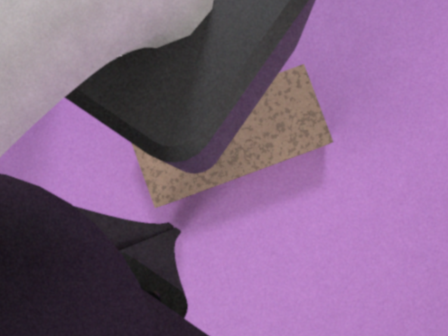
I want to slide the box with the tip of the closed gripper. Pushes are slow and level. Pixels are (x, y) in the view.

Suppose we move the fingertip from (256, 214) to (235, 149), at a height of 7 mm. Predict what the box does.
It slides along with almost no turn.
